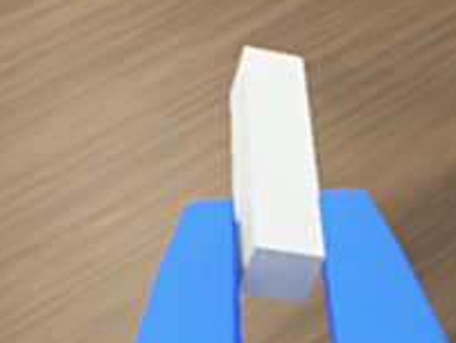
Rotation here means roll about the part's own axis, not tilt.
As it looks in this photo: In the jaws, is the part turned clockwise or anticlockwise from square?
Clockwise
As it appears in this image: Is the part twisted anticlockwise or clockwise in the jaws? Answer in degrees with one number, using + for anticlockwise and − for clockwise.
-19
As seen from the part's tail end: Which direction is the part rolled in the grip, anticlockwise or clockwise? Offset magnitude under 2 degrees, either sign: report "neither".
Clockwise
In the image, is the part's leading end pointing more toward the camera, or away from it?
Away
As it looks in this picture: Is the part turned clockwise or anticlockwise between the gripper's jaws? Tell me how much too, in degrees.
19 degrees clockwise
